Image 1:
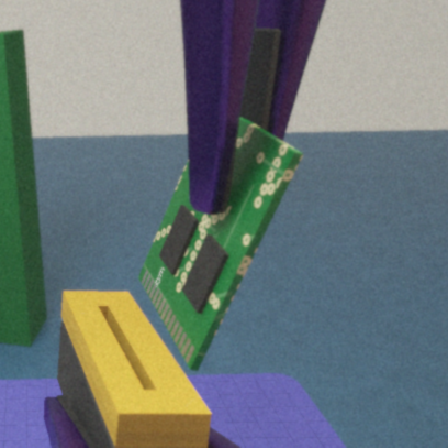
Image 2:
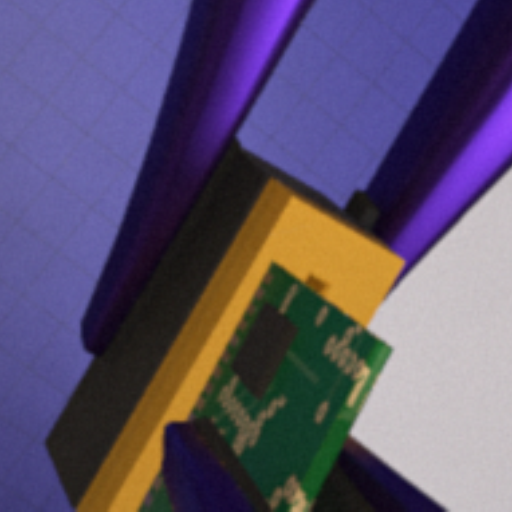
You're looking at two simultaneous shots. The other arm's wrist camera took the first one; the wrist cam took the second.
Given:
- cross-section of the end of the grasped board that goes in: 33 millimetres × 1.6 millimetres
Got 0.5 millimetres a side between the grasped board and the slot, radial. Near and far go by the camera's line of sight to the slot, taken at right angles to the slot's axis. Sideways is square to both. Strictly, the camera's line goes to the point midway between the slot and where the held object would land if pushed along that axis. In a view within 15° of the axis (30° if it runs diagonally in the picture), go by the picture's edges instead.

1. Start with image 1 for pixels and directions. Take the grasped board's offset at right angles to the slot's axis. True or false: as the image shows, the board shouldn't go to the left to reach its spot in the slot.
False
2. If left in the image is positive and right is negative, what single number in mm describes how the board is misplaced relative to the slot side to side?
-7.6 mm
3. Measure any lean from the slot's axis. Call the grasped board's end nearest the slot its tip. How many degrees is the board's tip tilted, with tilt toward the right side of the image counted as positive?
-15°
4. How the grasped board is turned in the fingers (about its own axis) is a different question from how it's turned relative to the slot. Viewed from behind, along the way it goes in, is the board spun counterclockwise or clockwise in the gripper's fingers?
clockwise
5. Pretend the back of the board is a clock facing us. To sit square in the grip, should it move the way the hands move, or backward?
It should move backward, 30°.
